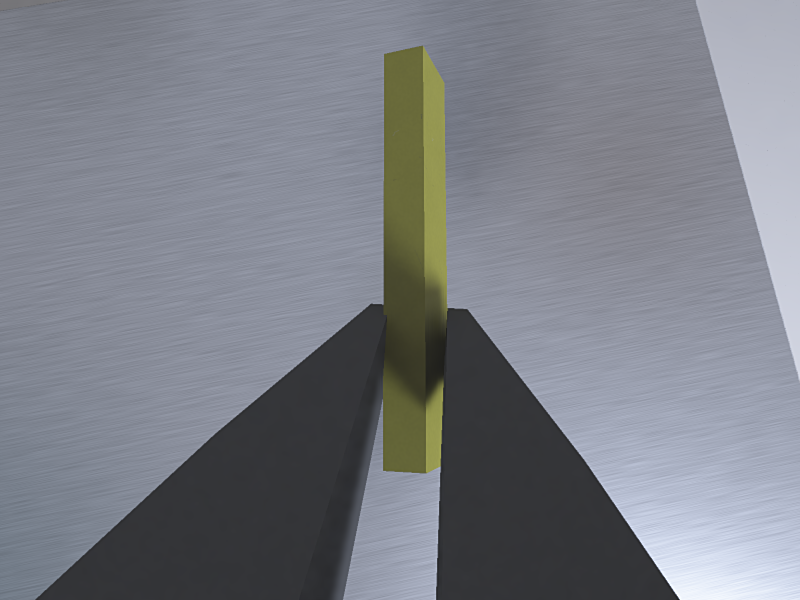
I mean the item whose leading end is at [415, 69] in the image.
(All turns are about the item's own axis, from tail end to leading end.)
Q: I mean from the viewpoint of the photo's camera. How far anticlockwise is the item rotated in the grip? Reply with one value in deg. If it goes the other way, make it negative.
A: 17
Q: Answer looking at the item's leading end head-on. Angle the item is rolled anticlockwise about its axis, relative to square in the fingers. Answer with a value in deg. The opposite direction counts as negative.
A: -17
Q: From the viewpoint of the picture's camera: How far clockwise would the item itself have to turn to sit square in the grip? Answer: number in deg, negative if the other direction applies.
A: 17
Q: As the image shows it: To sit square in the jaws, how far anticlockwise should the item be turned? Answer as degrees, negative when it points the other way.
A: -17
